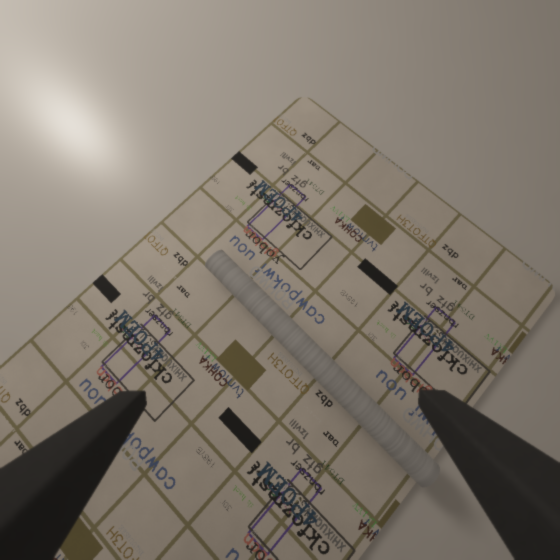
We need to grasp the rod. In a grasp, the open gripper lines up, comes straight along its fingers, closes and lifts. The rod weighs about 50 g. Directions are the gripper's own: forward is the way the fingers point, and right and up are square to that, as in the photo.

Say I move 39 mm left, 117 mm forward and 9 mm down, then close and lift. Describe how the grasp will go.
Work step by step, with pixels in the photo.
Open fingertips: [164, 312] and [288, 312]
Their height above the table: 16 mm
Way in: clear.
The fingers overlap it by 4 mm from their tips.
They meet a corner or a slope.
That's too steep for friction to hold.
Answer: It slips out of the fingers as they lift.

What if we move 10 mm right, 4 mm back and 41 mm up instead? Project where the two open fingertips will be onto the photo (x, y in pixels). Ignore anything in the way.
[160, 277] and [472, 276]

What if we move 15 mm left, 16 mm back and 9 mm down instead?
[70, 460] and [385, 460]

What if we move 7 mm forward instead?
[155, 386] and [409, 385]

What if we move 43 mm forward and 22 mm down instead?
[189, 387] and [374, 386]
